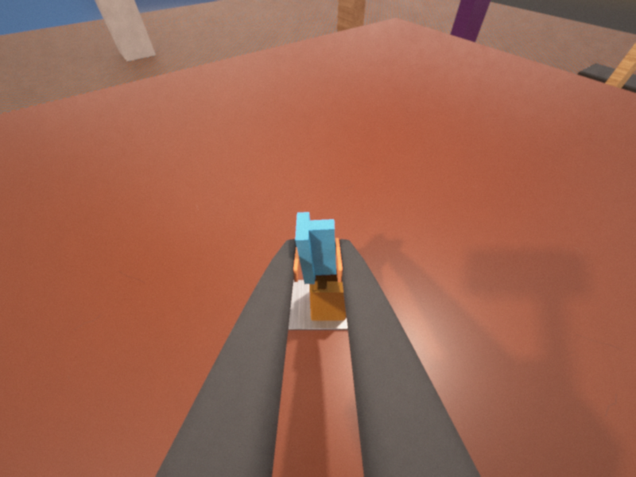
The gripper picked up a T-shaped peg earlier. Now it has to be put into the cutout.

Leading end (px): (320, 270)
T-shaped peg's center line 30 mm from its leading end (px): (316, 236)
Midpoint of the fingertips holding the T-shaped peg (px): (317, 243)
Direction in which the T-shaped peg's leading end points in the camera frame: [0.07, 0.66, 0.75]
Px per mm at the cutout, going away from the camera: 1.4
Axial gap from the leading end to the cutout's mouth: 6.0 mm
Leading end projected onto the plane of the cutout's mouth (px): (320, 275)

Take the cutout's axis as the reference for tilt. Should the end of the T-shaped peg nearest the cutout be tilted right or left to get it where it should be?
left

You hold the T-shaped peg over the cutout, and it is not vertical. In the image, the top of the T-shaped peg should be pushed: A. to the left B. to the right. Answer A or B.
B

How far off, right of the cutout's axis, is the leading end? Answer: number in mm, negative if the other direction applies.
-5.6

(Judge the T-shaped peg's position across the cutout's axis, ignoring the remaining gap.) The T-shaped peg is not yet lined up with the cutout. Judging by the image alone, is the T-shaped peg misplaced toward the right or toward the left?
Toward the left

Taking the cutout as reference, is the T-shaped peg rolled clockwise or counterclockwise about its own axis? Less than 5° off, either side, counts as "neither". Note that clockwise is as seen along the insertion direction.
neither

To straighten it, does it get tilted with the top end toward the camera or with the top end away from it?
Top toward

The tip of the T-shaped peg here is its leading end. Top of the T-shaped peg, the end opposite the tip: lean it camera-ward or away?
Camera-ward

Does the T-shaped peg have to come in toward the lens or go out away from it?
out

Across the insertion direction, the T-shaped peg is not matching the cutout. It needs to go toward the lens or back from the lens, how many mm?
Back from the lens, 1.1 mm.
